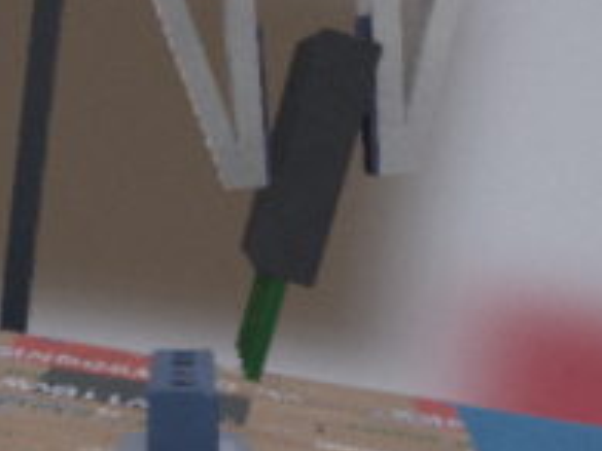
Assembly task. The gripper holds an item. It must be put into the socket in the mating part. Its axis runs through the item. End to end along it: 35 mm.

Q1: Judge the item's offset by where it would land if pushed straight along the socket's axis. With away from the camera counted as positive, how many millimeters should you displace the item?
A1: 4.8 mm
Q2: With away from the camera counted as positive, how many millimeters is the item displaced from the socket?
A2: -4.8 mm
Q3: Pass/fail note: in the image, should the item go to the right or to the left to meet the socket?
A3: To the left
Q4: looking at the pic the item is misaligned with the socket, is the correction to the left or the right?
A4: to the left
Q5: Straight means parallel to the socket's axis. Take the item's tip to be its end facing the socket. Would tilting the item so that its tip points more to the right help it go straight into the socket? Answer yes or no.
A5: yes
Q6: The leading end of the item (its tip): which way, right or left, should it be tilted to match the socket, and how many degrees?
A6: Right, 15°
